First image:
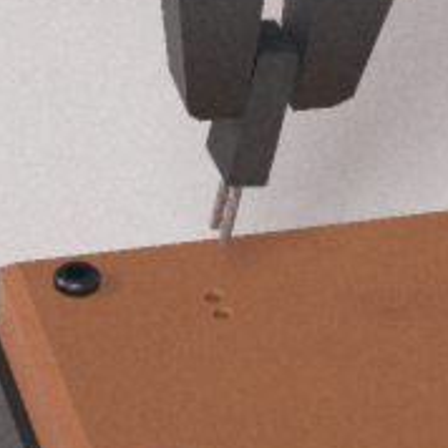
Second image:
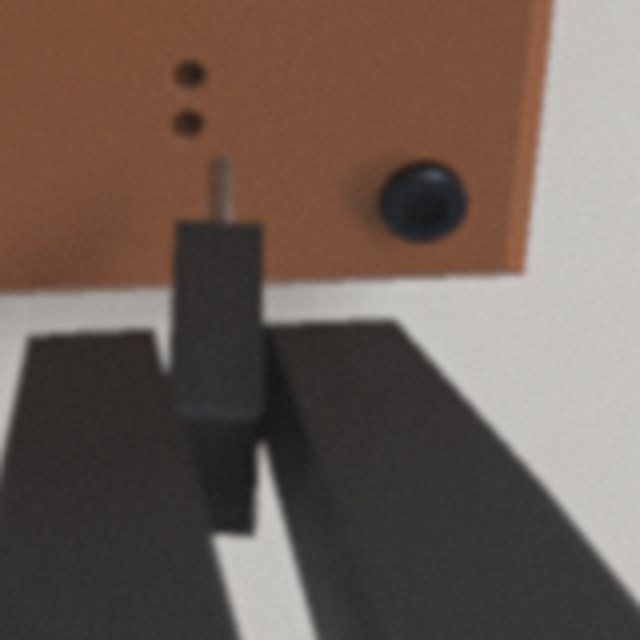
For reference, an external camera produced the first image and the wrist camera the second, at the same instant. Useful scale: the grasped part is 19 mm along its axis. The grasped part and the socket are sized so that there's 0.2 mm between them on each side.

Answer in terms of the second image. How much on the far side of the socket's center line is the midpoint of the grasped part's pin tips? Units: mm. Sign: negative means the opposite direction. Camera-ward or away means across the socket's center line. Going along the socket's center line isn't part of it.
0.2
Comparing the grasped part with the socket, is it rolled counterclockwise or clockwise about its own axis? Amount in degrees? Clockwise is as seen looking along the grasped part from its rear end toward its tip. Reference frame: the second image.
0°
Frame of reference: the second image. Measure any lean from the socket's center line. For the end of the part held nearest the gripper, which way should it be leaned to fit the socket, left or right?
right
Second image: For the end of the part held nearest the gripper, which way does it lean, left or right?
left
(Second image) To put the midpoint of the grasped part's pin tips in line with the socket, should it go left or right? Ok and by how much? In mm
0.4 mm left
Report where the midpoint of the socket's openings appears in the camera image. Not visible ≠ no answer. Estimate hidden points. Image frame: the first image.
(218, 305)
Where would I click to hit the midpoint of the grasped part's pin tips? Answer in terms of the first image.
(218, 235)
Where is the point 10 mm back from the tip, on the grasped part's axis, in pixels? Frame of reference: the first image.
(243, 133)
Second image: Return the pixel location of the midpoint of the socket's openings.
(187, 102)
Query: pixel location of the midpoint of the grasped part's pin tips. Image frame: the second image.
(219, 190)
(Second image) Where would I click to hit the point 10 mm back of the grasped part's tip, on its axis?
(215, 329)
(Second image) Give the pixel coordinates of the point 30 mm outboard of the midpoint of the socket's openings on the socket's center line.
(292, 531)
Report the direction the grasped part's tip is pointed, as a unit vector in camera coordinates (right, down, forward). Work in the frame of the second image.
[0.12, -0.53, 0.84]
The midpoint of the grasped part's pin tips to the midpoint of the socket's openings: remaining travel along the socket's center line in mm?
7.2 mm
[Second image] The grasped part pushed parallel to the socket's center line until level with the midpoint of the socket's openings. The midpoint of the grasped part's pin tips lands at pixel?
(197, 103)
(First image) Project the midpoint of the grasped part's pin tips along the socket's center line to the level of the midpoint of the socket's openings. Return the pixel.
(212, 305)
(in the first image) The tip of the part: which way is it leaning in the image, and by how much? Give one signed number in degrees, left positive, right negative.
8°
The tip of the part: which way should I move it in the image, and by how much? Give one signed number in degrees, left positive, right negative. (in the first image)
-8°
